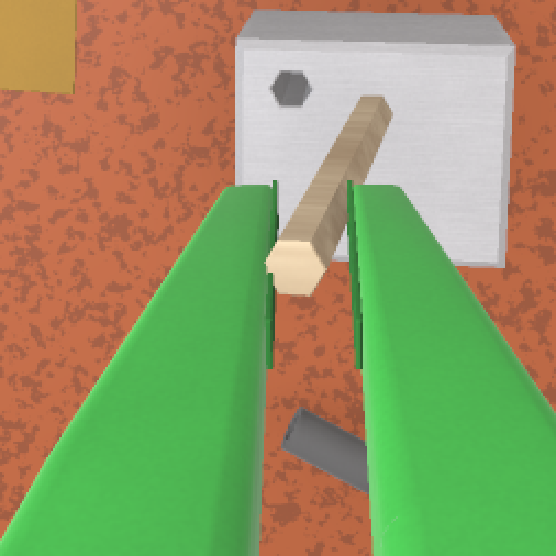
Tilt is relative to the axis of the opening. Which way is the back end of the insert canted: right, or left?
It's canted left.

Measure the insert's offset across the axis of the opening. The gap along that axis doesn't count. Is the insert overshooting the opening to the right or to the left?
right

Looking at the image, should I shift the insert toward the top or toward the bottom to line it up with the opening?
Shift it toward the top of the image.

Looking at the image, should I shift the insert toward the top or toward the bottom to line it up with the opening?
Shift it toward the top of the image.
